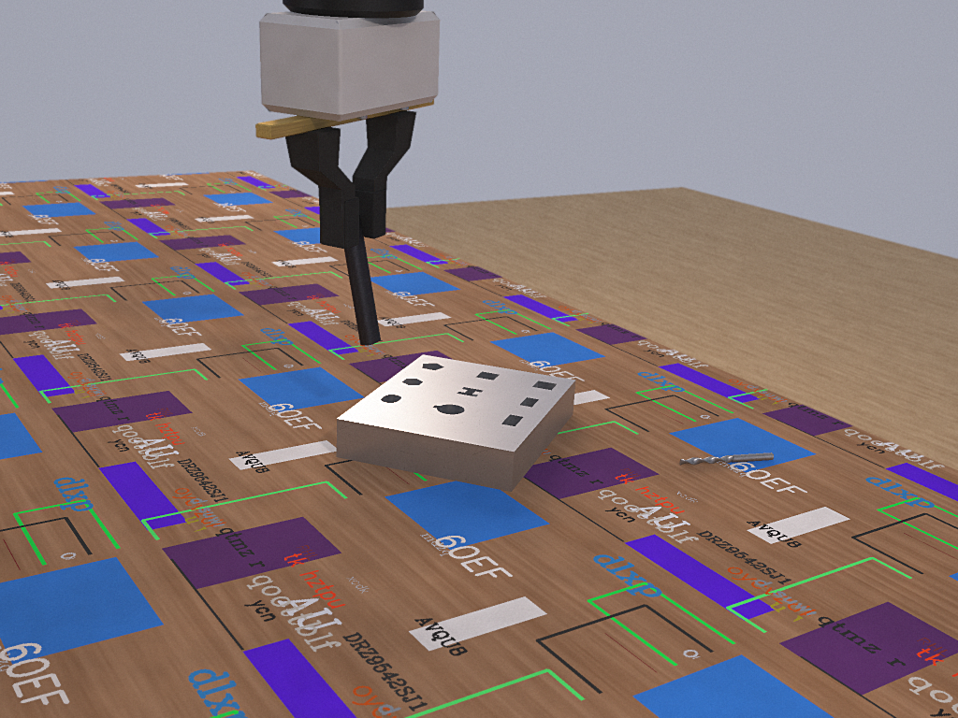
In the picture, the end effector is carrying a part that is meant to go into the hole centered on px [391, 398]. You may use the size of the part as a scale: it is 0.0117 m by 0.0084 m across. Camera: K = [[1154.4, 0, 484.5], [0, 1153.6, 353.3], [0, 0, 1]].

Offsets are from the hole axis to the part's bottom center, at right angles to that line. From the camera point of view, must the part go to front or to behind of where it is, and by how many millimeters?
To front, 4.8 mm

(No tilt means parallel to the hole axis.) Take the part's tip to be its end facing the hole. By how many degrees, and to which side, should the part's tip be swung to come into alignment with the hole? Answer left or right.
11 degrees, left

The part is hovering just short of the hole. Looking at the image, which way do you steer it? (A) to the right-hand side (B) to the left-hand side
A

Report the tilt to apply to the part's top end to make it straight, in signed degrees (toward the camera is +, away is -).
+3°
